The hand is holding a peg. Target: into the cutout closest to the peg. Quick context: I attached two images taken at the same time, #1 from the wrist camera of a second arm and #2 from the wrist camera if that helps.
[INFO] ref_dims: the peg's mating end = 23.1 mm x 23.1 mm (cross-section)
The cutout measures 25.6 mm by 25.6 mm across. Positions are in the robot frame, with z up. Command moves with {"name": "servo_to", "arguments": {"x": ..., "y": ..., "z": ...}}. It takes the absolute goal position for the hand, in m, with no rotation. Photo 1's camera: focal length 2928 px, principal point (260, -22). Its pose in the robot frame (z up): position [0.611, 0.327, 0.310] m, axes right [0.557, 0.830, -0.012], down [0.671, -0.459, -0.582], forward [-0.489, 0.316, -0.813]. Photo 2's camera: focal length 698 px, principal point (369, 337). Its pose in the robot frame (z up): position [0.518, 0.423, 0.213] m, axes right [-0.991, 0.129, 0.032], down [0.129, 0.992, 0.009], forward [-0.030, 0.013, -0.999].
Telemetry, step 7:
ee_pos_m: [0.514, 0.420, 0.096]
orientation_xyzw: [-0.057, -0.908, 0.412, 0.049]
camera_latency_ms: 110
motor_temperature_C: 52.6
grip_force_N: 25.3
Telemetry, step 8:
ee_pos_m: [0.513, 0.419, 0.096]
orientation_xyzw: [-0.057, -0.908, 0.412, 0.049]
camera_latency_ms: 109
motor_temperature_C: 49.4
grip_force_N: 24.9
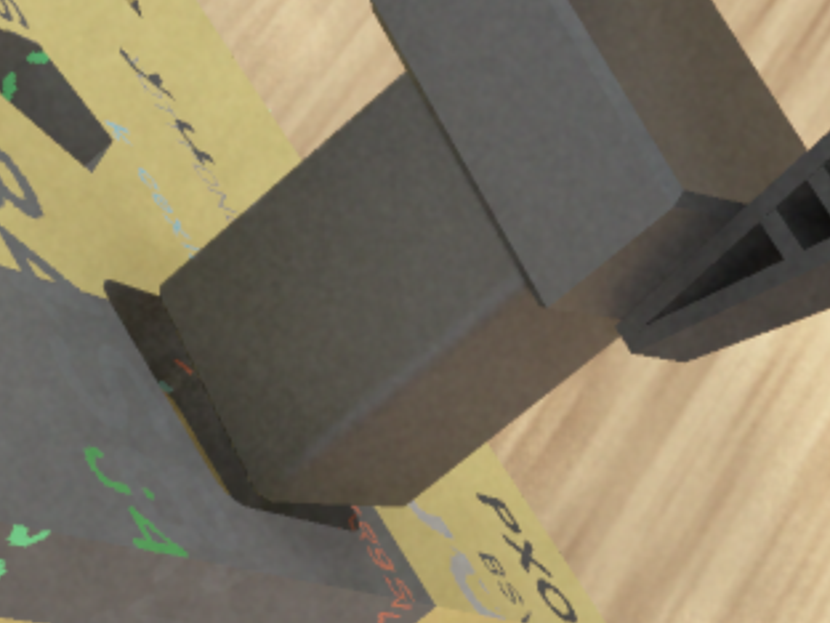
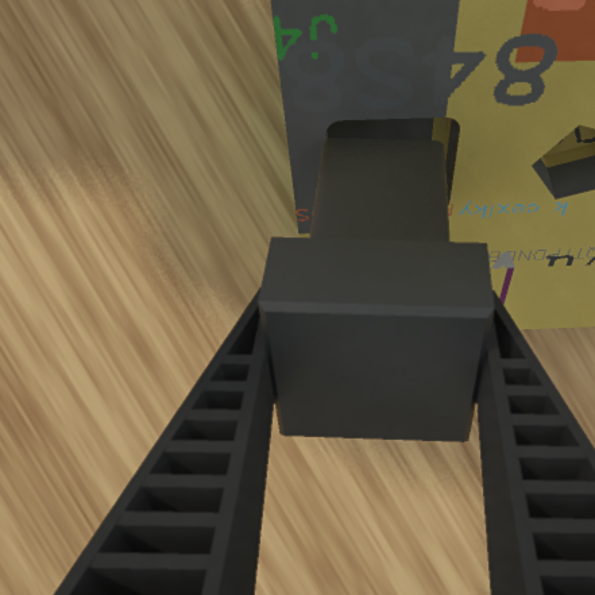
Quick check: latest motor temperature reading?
49.4 C
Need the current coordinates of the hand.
[0.513, 0.419, 0.096]
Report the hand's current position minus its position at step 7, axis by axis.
[-0.001, -0.001, 0.000]
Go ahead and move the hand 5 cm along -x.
{"name": "servo_to", "arguments": {"x": 0.463, "y": 0.419, "z": 0.096}}
